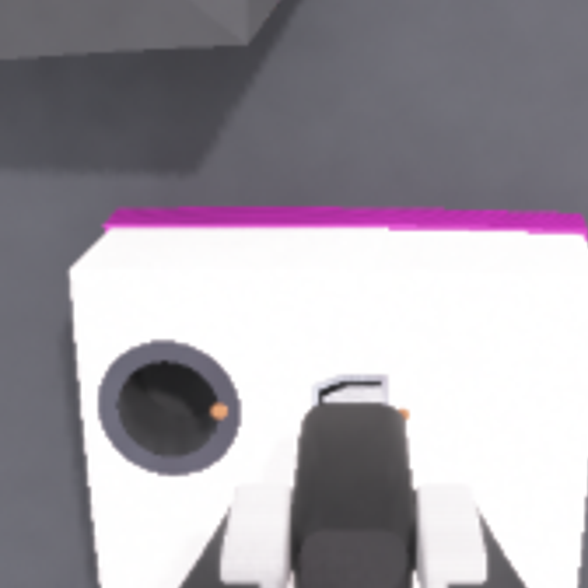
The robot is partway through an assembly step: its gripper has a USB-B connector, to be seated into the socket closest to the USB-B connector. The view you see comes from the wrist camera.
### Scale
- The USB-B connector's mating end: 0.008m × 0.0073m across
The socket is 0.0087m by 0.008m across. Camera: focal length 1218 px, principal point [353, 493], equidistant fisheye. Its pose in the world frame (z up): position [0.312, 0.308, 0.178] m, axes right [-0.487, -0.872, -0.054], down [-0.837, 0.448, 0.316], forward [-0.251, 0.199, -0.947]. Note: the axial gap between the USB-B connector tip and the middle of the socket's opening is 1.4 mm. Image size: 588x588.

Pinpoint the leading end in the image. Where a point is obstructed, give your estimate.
[353, 415]
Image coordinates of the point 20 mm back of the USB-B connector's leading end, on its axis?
[353, 484]
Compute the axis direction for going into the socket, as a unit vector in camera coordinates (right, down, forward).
[0.05, -0.44, 0.89]
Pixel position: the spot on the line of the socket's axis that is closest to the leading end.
[348, 417]
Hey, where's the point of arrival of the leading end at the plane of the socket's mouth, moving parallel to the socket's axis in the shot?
[354, 411]
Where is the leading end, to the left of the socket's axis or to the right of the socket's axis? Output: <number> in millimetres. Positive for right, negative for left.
0.6
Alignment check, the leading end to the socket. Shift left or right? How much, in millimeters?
0.6 mm left
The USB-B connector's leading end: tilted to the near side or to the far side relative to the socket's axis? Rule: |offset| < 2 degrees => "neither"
neither
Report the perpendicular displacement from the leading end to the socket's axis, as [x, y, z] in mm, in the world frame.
[0.1, 0.6, 0.0]
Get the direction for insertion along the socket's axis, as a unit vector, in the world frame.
[0.12, -0.07, -0.99]
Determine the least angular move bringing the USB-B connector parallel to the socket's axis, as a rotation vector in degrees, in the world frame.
[-3, 1, 0]
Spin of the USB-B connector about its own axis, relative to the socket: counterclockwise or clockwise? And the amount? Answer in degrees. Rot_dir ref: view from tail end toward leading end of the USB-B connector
0.0 degrees
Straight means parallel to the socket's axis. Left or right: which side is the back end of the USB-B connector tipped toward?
Right
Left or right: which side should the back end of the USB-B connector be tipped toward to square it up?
Left
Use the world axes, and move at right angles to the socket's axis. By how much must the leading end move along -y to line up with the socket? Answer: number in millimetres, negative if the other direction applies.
-0.6
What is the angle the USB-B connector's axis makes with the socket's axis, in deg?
3.1
